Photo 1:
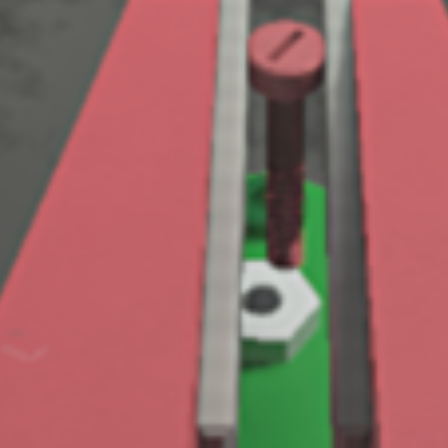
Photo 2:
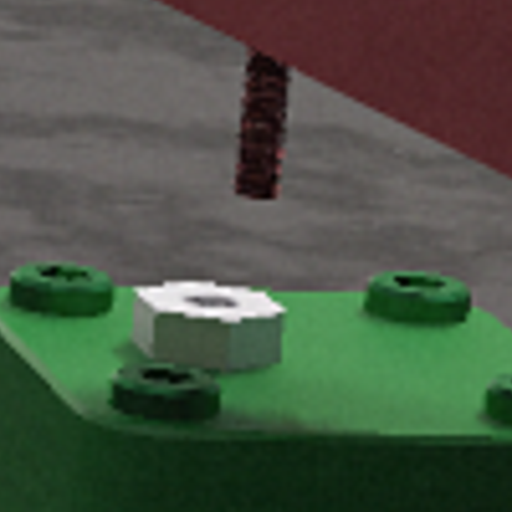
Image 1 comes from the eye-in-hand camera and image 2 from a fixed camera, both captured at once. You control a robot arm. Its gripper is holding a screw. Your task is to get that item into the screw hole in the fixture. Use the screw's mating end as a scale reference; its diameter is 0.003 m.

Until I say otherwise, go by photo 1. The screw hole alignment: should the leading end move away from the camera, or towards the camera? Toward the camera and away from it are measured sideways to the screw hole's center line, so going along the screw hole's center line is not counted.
away
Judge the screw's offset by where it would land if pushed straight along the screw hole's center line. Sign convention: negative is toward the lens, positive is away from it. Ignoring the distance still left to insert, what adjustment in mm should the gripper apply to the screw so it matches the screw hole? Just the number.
1.3
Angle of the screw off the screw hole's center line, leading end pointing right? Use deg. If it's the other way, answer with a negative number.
0.0
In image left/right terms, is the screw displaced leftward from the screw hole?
No
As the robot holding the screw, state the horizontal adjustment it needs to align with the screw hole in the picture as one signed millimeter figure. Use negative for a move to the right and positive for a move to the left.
+1.9 mm
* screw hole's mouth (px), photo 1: (260, 299)
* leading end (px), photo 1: (284, 259)
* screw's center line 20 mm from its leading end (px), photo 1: (285, 85)
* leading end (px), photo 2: (256, 194)
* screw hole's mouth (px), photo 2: (209, 300)
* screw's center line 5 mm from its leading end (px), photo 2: (263, 117)
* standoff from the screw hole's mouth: 7.0 mm
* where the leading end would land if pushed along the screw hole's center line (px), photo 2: (245, 301)
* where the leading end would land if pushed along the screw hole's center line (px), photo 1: (284, 311)
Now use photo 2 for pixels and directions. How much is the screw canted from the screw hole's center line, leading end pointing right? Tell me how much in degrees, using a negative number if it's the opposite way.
0.0
